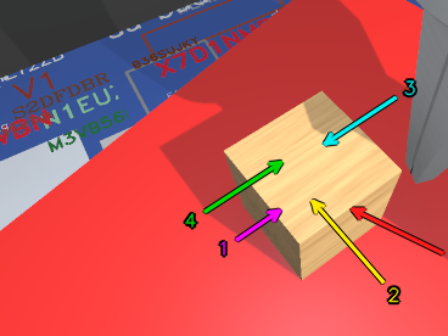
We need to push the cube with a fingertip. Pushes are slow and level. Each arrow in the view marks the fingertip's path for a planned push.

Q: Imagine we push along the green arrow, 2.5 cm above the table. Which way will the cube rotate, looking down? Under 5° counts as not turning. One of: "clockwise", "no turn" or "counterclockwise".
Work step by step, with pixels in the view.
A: The push goes from (205, 211) to (280, 162).
In the view, it goes mostly right.
The center of mass is at (311, 191).
The push's line passes above the center of mass.
Pushing right, above the center of mass, turns it clockwise.
Answer: clockwise
